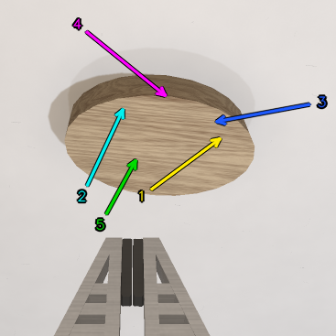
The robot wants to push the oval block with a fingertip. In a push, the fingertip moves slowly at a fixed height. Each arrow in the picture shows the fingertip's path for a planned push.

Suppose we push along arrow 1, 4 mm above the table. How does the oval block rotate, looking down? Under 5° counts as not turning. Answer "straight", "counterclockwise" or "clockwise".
counterclockwise
